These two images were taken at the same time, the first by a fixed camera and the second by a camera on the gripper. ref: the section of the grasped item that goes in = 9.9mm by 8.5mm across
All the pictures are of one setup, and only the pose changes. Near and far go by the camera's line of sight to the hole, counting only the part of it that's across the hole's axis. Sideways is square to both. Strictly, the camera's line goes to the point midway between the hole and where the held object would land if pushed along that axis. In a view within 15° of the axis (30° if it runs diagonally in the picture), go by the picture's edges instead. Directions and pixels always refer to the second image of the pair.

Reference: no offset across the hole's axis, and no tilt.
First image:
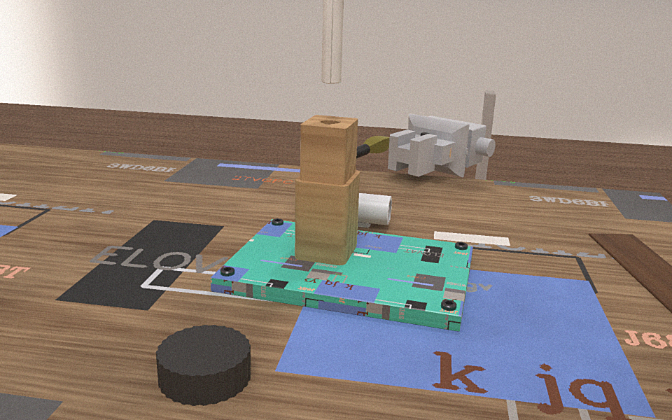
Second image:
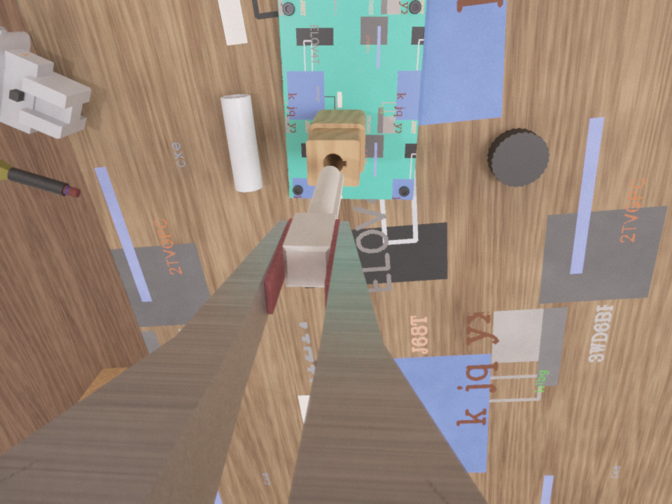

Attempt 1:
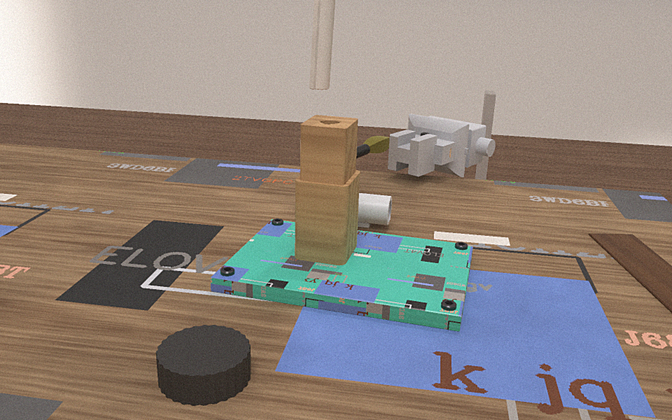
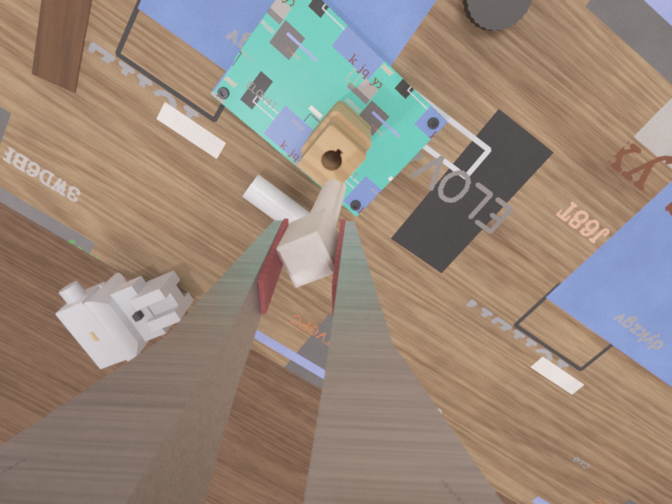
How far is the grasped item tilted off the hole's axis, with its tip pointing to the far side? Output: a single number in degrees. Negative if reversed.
4
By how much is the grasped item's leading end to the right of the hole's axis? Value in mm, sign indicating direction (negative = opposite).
3.7
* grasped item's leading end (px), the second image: (332, 189)

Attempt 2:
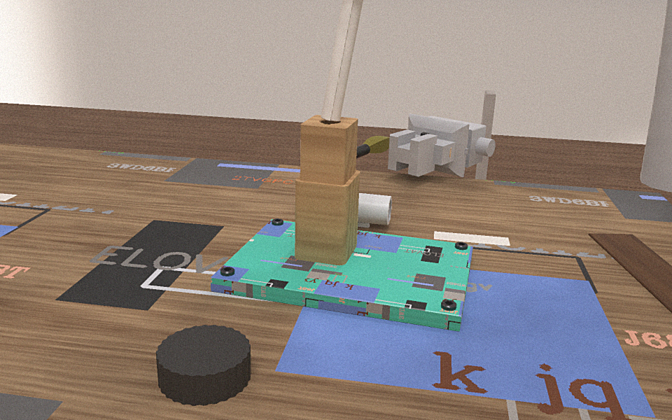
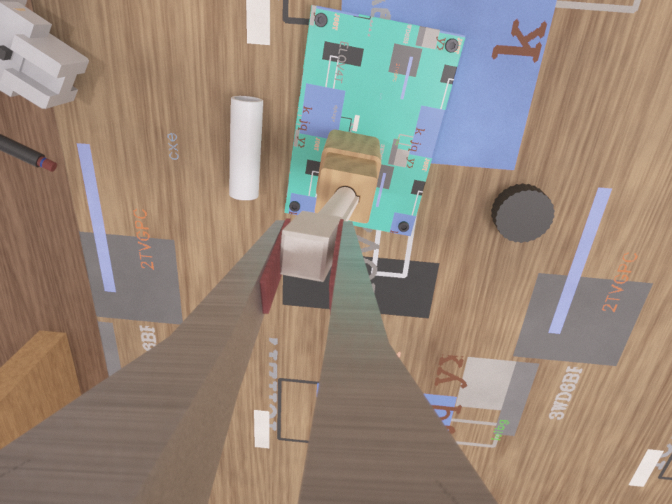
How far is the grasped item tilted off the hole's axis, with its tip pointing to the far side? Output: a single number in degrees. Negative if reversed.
8
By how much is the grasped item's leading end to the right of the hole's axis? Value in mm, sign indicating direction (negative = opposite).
0.0
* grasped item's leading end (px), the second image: (345, 197)

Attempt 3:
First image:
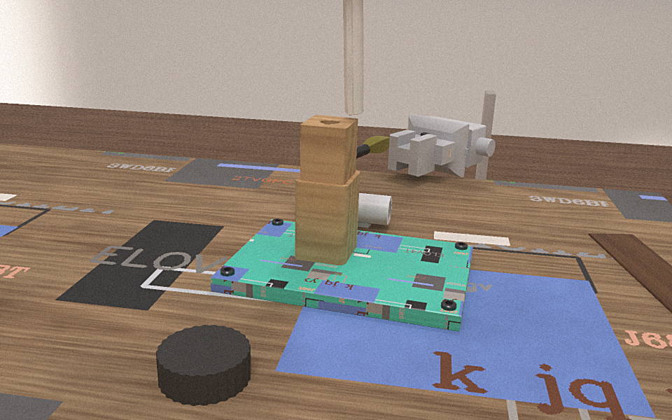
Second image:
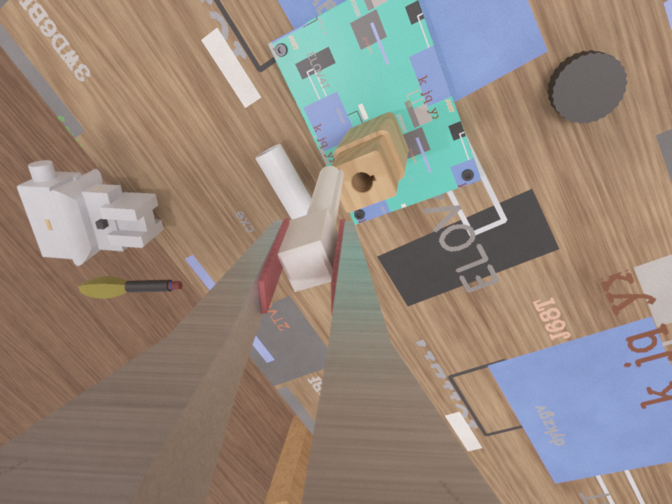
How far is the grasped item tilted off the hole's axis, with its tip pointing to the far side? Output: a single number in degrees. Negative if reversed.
4
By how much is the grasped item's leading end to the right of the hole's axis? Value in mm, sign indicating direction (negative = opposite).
-12.9
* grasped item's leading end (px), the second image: (330, 175)

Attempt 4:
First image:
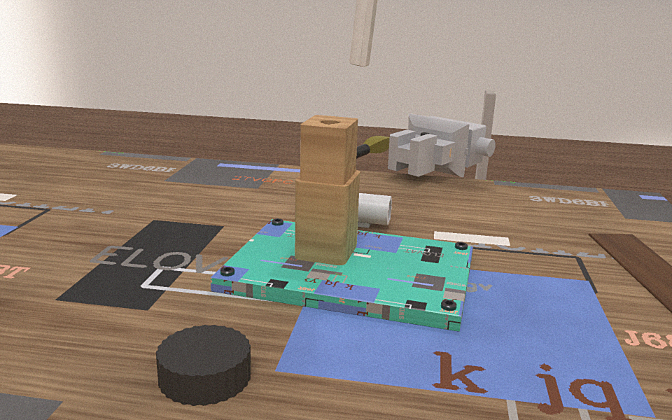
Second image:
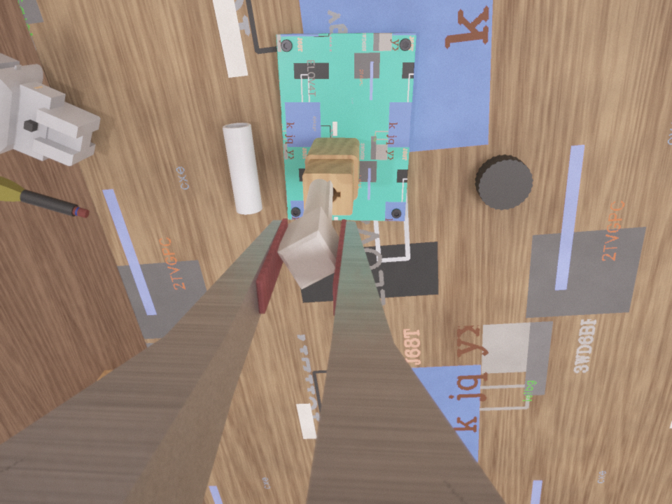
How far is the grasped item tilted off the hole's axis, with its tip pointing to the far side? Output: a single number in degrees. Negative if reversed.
6
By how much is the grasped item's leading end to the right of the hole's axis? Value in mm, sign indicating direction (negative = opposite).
-4.1
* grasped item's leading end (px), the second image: (319, 188)

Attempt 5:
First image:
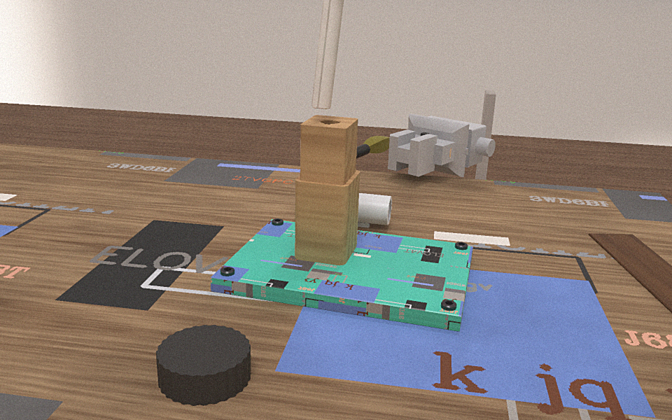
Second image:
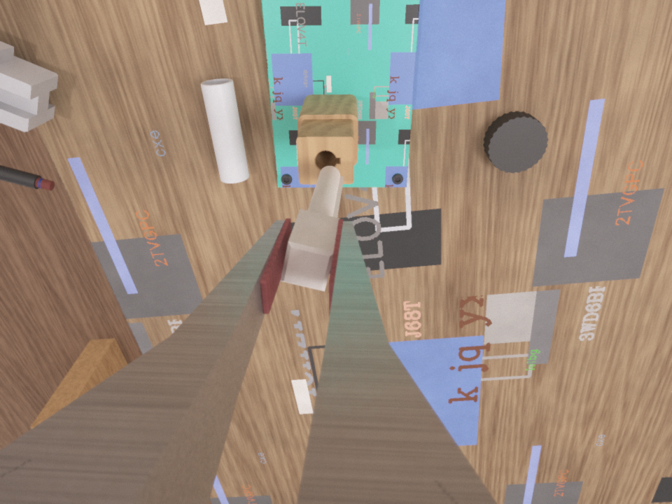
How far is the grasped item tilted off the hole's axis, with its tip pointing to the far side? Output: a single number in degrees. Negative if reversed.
5
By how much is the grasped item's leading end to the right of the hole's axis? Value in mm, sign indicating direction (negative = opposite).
2.3
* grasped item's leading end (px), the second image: (329, 175)
